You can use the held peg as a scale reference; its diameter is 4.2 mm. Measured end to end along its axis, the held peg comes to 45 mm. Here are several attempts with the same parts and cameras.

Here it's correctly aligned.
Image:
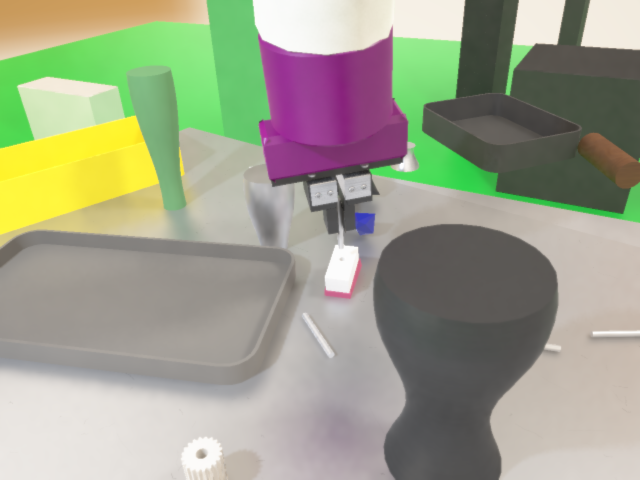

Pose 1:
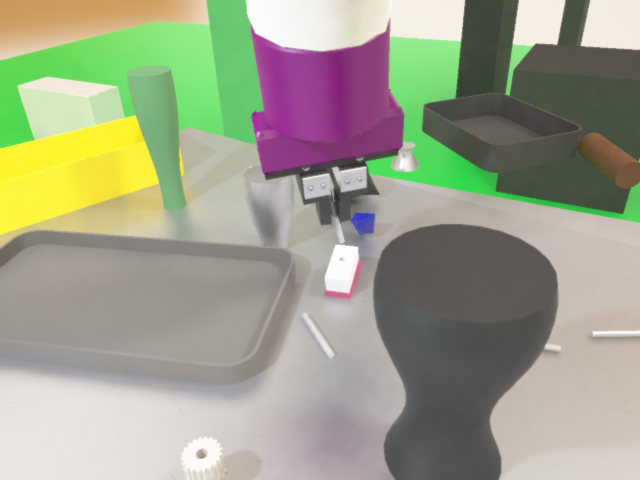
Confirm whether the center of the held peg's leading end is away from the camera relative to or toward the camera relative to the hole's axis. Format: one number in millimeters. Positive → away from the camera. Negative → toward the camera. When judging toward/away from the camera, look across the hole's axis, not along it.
-3
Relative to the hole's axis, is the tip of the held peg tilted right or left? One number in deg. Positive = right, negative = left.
+9.5
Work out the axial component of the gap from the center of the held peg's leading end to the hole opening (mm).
20 mm

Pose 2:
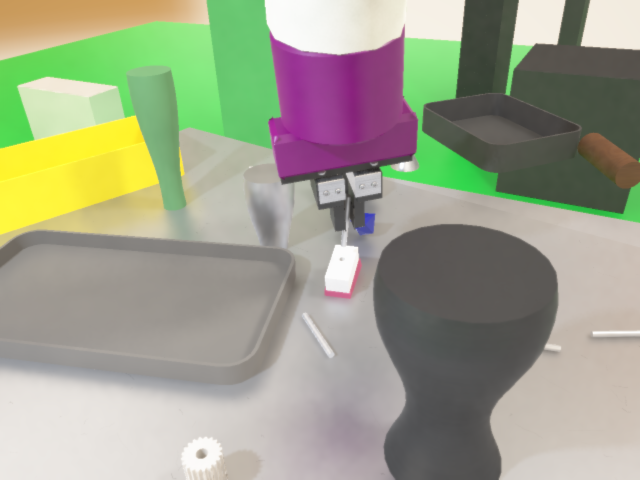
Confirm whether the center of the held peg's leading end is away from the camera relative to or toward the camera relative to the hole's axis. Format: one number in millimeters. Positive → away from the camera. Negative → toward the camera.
+2
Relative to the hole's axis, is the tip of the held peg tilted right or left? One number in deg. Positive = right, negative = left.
-7.4
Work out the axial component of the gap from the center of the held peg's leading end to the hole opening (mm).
12 mm

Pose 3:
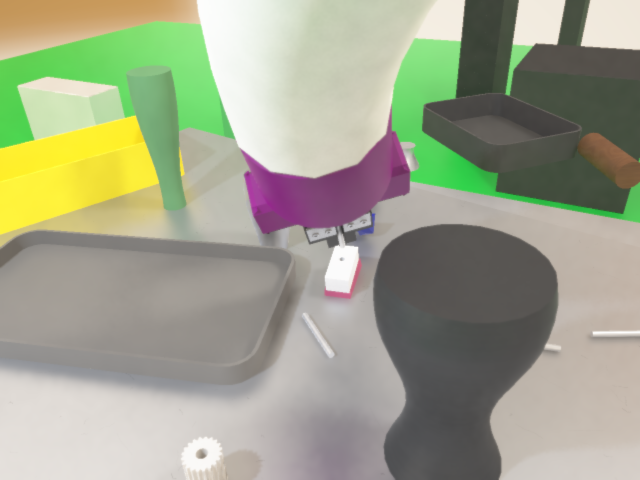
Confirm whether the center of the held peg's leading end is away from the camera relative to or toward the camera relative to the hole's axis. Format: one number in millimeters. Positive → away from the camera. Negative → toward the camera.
-5
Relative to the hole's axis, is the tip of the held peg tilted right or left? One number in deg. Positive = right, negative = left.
+3.6
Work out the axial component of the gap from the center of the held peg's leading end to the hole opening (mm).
18 mm

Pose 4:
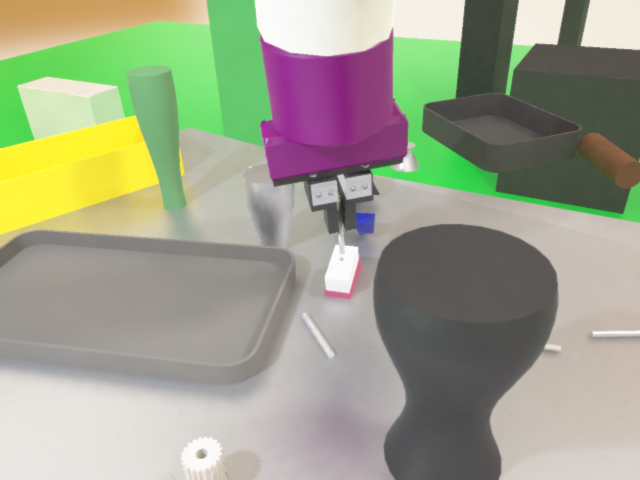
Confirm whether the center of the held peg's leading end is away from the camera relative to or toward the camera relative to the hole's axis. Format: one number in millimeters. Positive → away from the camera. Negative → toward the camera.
-8
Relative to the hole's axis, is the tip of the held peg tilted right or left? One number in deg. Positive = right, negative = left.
+1.9
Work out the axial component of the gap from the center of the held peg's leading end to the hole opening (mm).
12 mm

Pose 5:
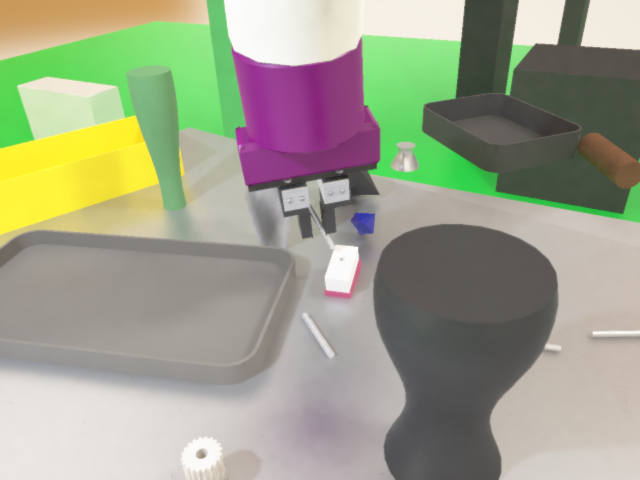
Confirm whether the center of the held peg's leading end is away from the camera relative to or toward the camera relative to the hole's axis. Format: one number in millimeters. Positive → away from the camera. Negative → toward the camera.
+7
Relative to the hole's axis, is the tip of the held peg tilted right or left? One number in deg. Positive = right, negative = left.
+18.8
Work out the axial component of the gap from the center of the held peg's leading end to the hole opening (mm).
6 mm
